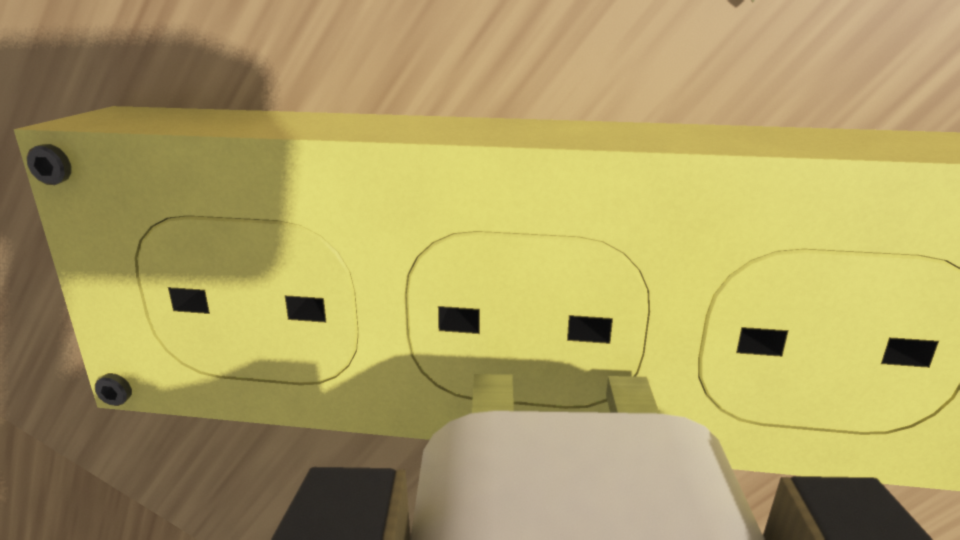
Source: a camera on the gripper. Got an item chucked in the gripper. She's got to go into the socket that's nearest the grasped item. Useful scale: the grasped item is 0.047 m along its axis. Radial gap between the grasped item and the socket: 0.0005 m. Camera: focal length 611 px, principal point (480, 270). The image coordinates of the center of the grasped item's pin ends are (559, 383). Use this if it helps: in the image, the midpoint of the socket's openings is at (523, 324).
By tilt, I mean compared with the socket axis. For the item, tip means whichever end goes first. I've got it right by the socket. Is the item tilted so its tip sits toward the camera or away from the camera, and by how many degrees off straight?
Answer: Tip toward the camera, 3°
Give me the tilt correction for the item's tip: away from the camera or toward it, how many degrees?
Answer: Away from the camera, 3°
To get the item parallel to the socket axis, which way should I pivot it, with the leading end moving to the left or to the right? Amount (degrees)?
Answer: 7 degrees right
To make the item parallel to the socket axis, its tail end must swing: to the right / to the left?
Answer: Left
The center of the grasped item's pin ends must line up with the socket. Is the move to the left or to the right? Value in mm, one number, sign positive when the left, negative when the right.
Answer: 6.8
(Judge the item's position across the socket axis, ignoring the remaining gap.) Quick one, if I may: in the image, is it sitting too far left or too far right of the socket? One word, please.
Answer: right
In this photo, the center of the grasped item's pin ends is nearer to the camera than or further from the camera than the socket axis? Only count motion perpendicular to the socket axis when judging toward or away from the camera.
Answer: Further
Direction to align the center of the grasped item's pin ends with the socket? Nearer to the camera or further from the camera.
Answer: Nearer
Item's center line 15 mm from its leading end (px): (568, 447)
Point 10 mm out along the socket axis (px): (518, 356)
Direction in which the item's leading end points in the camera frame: [0.02, -0.46, 0.89]
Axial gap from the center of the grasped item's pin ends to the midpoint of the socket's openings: 4.0 mm
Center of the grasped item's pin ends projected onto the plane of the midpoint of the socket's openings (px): (559, 369)
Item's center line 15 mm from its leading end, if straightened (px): (557, 442)
